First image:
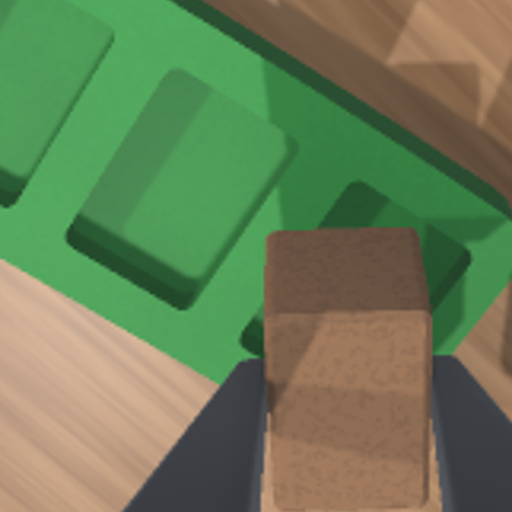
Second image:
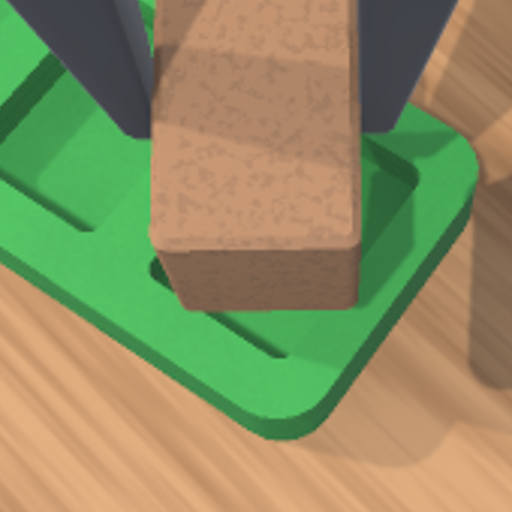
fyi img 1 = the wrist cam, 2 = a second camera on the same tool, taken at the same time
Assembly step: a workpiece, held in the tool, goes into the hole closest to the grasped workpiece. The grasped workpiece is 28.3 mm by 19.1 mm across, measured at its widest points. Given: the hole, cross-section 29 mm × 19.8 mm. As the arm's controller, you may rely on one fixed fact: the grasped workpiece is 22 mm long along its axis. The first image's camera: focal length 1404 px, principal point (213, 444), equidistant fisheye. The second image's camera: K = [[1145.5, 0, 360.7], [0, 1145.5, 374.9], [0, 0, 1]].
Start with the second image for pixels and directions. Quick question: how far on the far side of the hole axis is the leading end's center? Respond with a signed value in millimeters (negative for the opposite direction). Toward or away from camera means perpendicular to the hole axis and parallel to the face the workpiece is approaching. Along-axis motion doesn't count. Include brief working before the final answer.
The second image: leading end at (269, 189), hole at (286, 221)
The first image: leading end at (344, 322), hole at (354, 299)
Let g be the gap along the axis, d the offset away from the second image's camera, and s the offset to the right in the second image
s ≈ -1.4 mm
In the second image it looks 3.7 mm out along the axis: 0.45 g + 0.9 d + 0.01 s = 3.7
In the first image it looks 2.9 mm out along the axis: 0.43 g - 0.9 d - 0.1 s = 2.9
Solving: g = 7.4 mm, d = 0.4 mm
So: 0.4

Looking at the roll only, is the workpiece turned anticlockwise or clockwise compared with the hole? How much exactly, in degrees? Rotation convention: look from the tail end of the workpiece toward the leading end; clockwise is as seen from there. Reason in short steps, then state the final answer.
Across its leading end, its midline runs from (190, 190) to (347, 188)
Matched to the hole, that would run from (205, 147) to (333, 232)
So it's rolled about 36° anticlockwise
So: 36 deg anticlockwise

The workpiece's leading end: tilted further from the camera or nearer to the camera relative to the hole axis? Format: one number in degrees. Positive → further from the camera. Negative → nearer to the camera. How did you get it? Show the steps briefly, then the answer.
Leading end at (269, 189)
20 mm back along its center line: (256, 107)
If it were straight, that would be at (253, 88)
The difference has a component of 18.8 px nearer to the camera
At about 9.34 px/mm, that's 18.8 / 9.34 = 2.0 mm
Its tail end leans asin(2.0 / 20) = 6° that way, so its leading end points further from the camera
So: 6
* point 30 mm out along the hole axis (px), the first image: (359, 411)
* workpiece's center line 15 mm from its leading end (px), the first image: (348, 388)
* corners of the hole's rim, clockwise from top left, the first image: (354, 175), (477, 255), (353, 414), (234, 343)
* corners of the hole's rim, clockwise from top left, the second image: (289, 90), (426, 173), (283, 365), (142, 272)
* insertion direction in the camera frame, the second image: [0.00, 0.32, 0.95]
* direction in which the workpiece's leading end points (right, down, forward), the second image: [-0.02, 0.22, 0.97]
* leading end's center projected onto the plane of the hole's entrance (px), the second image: (274, 219)
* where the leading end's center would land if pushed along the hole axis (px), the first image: (343, 297)
